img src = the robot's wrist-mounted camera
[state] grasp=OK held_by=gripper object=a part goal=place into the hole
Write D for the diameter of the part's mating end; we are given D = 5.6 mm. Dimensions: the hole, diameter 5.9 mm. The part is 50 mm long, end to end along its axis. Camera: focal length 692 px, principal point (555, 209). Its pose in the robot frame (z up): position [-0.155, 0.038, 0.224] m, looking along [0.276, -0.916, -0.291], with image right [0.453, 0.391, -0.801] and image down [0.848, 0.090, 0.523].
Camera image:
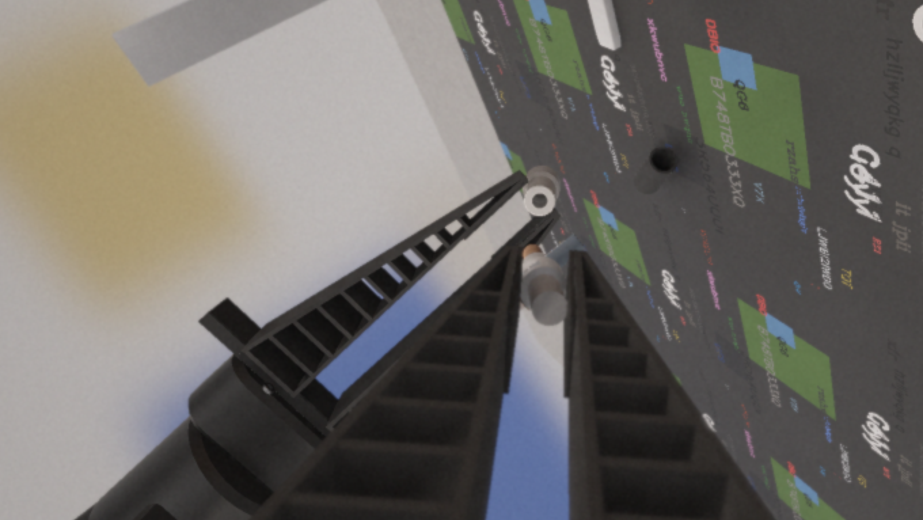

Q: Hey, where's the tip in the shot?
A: (532, 253)
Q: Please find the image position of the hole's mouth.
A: (539, 200)
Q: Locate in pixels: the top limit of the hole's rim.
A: (539, 193)
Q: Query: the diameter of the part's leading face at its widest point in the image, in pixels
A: 20
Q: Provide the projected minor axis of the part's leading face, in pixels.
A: 19
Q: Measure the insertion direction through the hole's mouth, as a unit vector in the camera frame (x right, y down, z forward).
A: [0.01, -0.25, 0.97]
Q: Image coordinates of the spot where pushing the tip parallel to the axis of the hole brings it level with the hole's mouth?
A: (539, 200)
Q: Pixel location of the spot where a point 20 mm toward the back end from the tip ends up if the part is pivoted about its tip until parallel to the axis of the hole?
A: (529, 277)
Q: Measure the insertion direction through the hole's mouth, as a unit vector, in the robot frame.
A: [0.06, -0.91, -0.42]
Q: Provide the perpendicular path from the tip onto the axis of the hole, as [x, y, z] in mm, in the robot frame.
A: [0.0, 0.0, 0.0]
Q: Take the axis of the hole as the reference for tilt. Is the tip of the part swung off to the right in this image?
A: No.
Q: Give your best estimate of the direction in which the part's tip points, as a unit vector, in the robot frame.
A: [0.08, -0.95, -0.29]
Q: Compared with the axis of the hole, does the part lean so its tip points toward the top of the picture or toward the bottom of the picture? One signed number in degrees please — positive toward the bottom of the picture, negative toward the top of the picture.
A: 4
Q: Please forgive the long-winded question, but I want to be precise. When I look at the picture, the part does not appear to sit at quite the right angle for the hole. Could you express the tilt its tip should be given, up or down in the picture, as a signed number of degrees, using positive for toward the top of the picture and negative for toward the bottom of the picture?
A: +4°
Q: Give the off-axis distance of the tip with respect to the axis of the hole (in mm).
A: 0.0
